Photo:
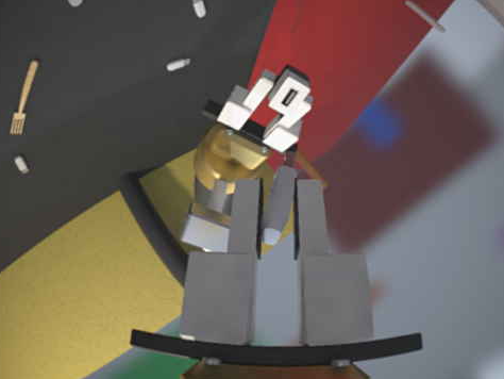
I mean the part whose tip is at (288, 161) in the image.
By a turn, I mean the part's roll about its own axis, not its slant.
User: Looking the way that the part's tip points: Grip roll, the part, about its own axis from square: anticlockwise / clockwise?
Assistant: clockwise
